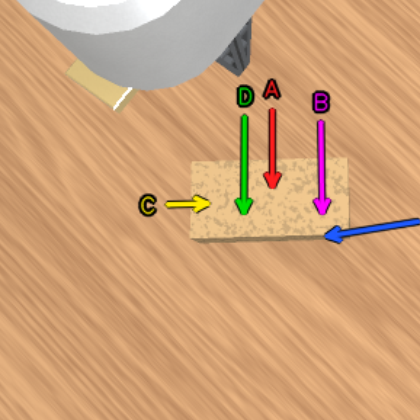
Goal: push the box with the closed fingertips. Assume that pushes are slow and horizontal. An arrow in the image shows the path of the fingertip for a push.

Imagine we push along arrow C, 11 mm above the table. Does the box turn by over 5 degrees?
No
